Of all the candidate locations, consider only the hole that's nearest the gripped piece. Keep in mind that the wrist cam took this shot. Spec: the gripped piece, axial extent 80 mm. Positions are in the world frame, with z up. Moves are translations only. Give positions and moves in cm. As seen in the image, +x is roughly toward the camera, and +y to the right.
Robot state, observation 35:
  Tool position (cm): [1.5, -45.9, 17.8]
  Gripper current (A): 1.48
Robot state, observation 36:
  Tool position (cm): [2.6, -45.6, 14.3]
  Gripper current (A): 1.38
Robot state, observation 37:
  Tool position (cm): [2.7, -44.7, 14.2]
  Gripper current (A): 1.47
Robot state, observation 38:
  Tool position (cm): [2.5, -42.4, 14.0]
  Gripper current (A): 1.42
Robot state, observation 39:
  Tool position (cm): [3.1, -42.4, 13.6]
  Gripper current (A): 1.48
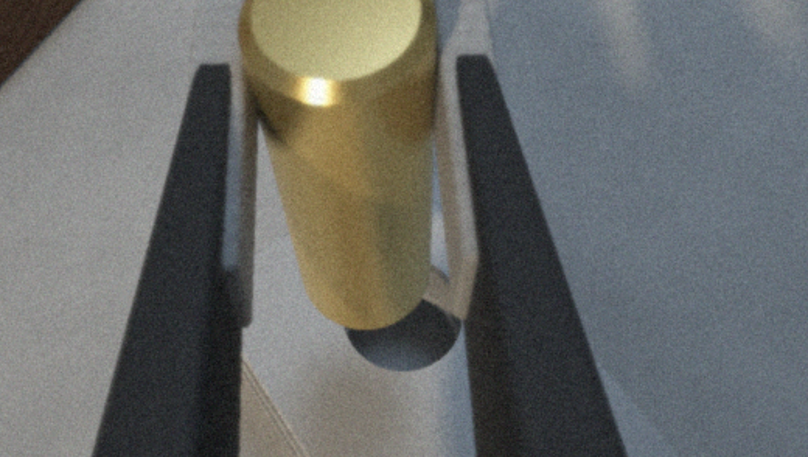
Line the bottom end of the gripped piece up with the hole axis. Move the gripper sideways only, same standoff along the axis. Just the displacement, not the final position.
[-0.6, 0.7, 0.0]
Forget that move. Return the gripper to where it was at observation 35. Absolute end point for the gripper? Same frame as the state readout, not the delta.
[1.5, -45.9, 17.8]
